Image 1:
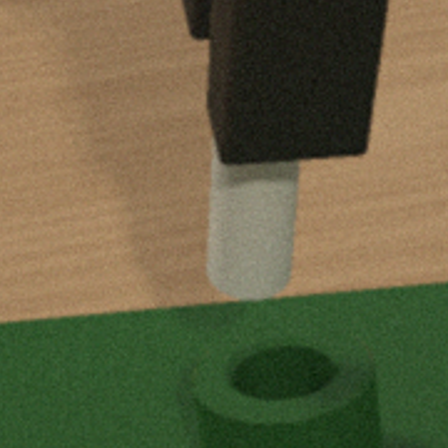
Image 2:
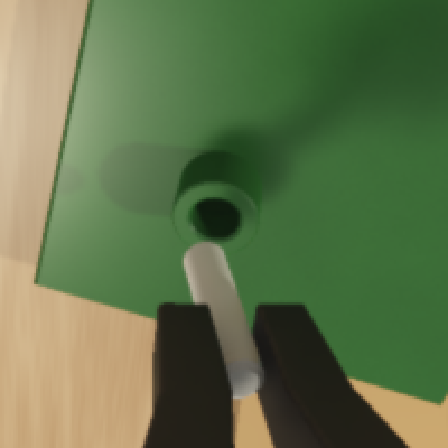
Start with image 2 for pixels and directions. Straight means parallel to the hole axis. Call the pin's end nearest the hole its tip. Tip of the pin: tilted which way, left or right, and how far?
15° to the left
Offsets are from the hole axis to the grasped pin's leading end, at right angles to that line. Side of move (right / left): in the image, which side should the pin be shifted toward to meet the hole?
Right
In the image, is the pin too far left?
Yes
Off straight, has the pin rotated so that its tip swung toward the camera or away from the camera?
Away from the camera
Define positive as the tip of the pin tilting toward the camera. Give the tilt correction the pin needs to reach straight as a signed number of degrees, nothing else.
7
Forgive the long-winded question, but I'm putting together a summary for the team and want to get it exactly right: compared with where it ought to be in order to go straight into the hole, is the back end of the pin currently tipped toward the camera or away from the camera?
Toward
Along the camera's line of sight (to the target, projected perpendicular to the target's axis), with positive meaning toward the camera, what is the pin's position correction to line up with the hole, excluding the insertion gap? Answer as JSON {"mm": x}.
{"mm": 2}
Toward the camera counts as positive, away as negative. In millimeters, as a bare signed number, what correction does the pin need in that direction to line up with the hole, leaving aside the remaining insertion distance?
2
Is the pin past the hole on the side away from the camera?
Yes
